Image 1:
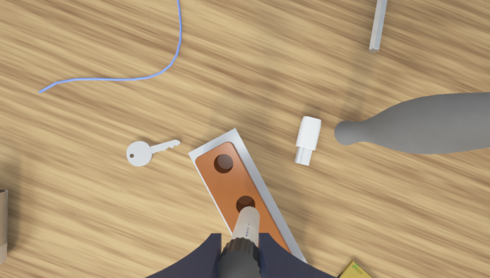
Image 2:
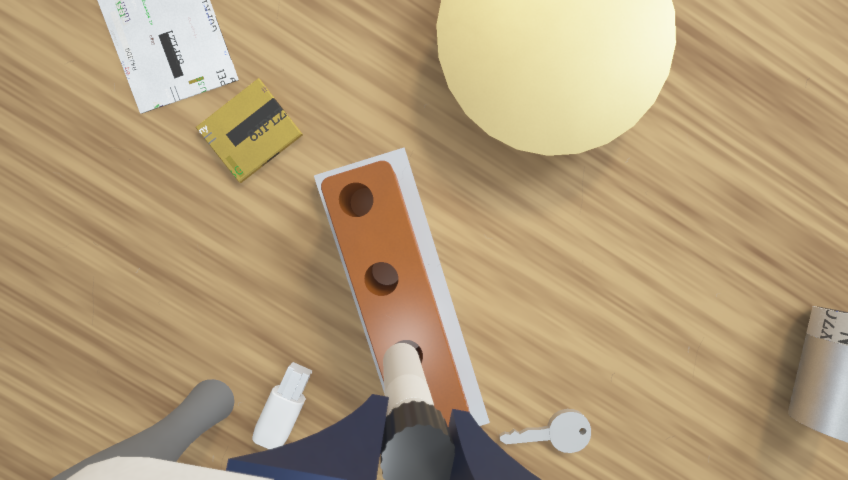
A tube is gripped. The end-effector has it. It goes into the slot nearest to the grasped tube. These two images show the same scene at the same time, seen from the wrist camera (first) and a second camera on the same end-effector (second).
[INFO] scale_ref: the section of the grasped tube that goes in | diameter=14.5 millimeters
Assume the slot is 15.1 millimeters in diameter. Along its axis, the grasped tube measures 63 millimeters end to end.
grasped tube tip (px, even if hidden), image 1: (249, 216)
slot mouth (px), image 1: (245, 205)
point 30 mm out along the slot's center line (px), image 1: (246, 219)
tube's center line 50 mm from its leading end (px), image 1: (241, 255)
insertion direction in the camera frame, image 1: [-0.02, 0.02, 1.00]
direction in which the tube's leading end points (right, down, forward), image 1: [0.09, 0.01, 1.00]
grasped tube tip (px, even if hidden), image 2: (400, 359)
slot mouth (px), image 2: (406, 356)
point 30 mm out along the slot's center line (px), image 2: (403, 387)
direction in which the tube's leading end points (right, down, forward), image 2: [-0.14, -0.05, 0.99]
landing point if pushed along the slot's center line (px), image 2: (402, 347)
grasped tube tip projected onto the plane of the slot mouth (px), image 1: (248, 210)

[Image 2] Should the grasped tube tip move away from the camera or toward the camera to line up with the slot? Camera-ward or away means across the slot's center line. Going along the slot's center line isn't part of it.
away

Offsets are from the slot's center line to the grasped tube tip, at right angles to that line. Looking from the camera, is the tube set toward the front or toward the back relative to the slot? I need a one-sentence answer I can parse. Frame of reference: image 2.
It is set toward the front.

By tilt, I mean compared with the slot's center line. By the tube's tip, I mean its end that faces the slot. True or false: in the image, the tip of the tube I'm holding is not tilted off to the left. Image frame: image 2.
False

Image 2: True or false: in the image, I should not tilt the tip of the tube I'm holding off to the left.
True

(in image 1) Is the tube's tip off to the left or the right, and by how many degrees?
The right, 7°
